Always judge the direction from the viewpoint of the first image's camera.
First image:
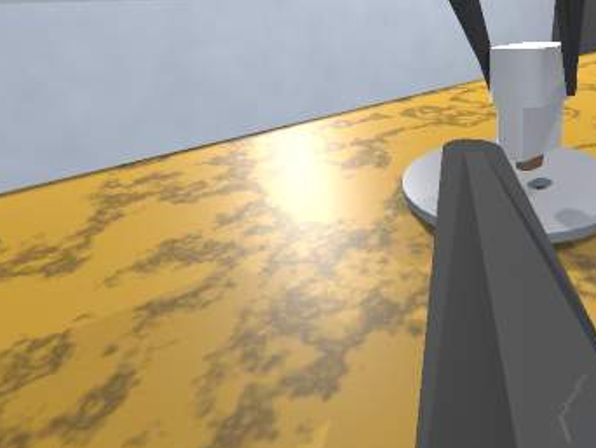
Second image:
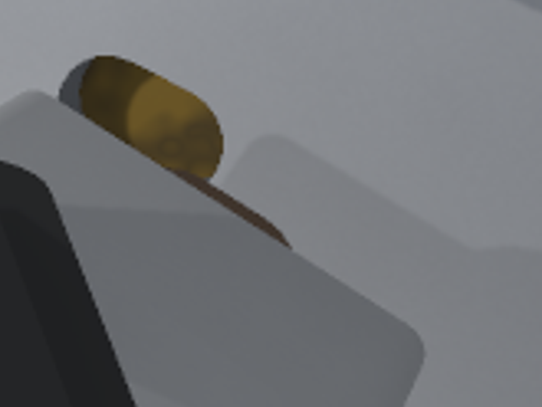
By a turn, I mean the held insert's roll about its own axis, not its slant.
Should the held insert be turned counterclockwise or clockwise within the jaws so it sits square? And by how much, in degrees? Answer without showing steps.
Counterclockwise, 20 deg
